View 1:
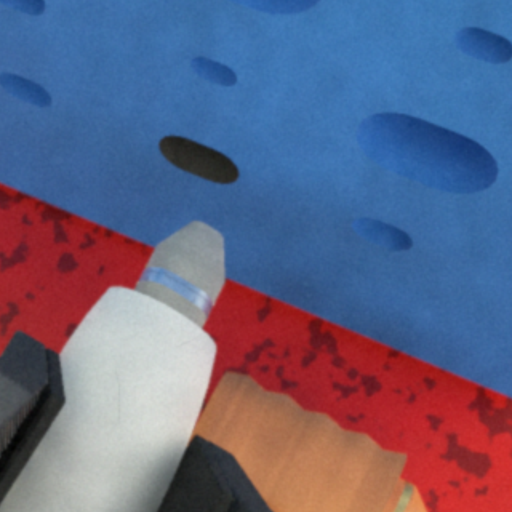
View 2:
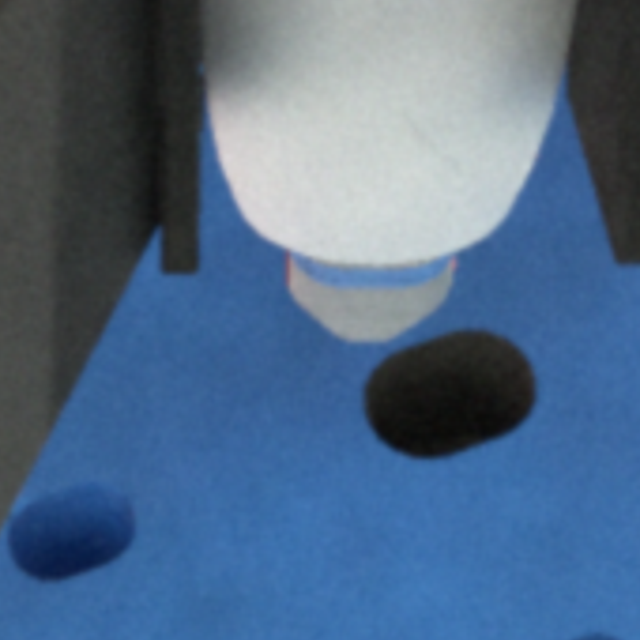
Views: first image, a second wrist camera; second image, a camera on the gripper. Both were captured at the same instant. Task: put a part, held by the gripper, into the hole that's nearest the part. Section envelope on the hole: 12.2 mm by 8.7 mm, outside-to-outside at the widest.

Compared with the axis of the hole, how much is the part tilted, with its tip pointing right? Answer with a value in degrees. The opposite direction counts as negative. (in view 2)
-1

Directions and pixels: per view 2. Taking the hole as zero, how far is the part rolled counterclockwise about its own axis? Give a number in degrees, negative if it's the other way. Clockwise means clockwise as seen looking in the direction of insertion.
-21

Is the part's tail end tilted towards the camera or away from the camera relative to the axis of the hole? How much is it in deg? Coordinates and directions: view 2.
1° towards

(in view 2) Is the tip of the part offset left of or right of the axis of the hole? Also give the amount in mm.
5.9 mm left

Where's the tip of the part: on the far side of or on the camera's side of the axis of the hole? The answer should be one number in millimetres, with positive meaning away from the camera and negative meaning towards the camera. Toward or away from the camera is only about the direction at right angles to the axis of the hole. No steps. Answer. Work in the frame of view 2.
0.4
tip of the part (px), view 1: (206, 231)
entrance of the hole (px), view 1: (198, 160)
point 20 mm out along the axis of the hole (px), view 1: (139, 278)
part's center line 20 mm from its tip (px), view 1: (146, 351)
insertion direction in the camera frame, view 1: [0.44, -0.86, 0.27]
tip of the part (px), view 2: (366, 317)
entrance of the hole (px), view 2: (450, 393)
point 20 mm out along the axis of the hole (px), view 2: (464, 230)
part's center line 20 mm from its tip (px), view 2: (377, 145)
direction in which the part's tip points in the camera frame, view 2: [-0.02, 0.68, 0.74]
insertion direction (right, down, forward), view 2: [-0.01, 0.68, 0.73]
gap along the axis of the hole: 8.2 mm
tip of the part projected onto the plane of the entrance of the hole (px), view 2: (363, 381)
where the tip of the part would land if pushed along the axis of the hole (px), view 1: (229, 184)
